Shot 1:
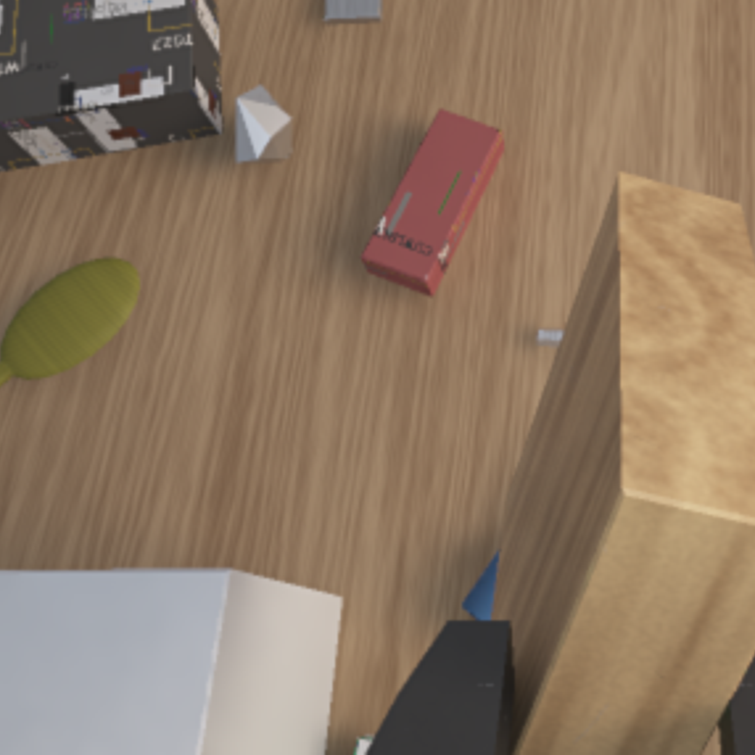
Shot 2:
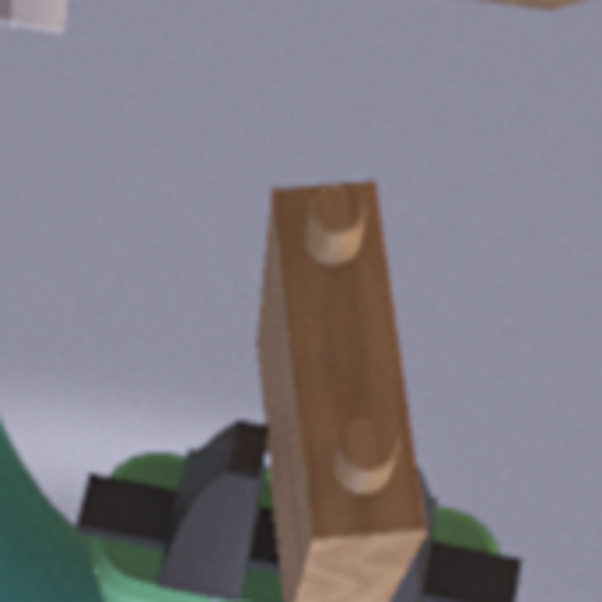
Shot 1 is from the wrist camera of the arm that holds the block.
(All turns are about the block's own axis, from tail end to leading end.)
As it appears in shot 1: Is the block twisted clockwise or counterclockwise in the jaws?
Clockwise
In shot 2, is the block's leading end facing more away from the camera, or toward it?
Toward
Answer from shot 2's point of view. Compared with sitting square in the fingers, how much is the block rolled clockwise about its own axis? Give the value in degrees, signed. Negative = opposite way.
-17
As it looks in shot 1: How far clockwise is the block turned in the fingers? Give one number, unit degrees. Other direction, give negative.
17
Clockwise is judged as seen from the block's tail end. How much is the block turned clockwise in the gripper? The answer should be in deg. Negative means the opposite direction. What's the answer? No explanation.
17
